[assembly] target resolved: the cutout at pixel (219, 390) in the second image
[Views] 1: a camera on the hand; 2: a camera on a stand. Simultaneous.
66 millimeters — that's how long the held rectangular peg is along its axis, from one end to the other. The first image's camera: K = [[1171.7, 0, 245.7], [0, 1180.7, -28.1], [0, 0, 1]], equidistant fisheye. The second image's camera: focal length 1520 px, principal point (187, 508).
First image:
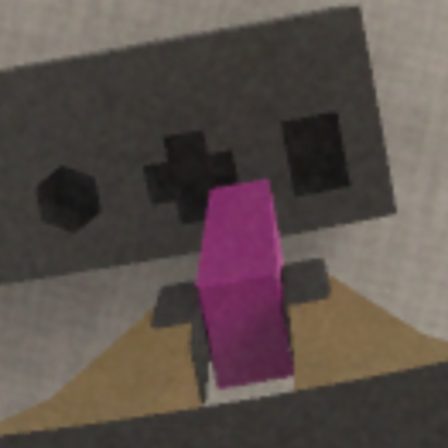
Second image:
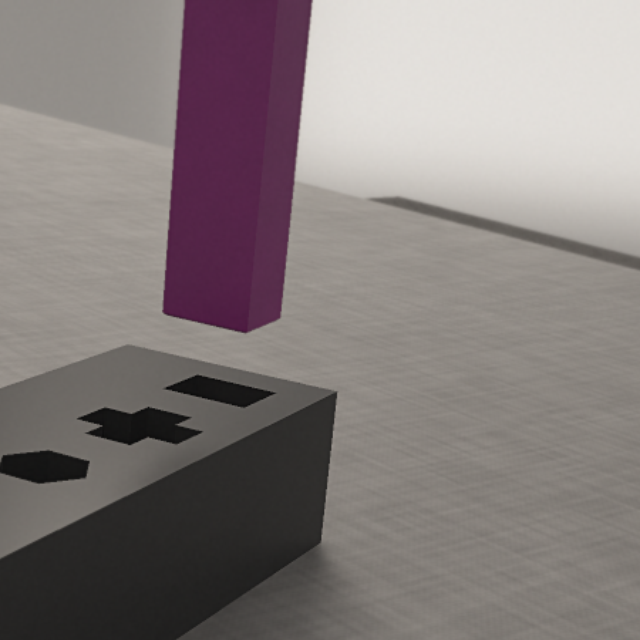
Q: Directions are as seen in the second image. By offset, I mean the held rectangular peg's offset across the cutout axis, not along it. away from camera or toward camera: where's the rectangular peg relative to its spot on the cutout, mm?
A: toward camera, 16.9 mm
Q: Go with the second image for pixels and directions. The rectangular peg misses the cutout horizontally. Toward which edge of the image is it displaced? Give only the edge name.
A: left
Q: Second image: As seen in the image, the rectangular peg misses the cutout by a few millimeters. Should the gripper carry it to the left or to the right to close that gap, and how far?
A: To the right, 0.7 mm
